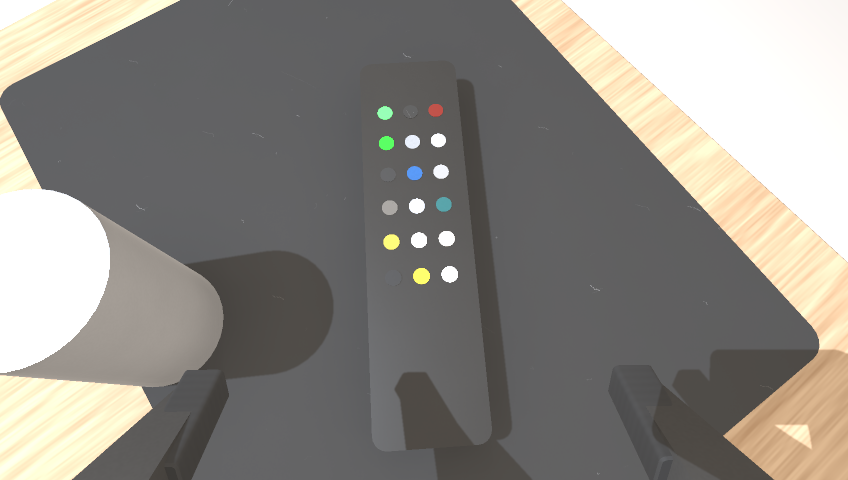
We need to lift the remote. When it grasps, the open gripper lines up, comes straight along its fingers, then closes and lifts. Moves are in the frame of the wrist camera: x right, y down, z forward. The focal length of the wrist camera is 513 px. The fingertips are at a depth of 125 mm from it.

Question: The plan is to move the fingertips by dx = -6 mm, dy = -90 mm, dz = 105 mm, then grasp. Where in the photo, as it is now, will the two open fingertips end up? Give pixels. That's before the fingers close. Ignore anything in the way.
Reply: [303, 117] and [510, 116]

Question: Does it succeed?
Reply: No.

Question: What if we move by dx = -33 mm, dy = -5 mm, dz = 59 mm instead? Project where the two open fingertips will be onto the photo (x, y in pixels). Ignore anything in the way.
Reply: [198, 322] and [458, 319]

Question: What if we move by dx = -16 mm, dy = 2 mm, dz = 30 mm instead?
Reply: [213, 361] and [522, 357]

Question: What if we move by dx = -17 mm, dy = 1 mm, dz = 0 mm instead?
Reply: [155, 388] and [538, 383]

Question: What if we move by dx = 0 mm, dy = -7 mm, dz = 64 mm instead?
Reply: [294, 314] and [546, 312]

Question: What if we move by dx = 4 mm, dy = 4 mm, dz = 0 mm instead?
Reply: [243, 398] and [625, 394]

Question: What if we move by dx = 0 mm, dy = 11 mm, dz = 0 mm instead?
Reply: [227, 430] and [609, 425]
